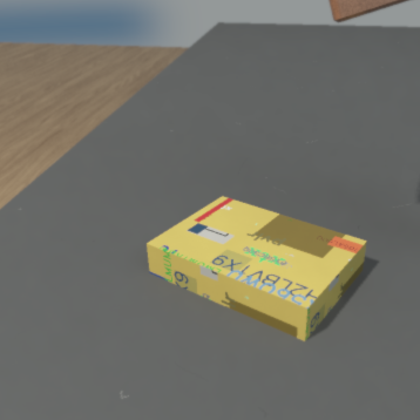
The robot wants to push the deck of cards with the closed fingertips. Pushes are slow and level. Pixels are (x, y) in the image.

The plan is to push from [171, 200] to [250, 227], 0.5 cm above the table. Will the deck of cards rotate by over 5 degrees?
Yes
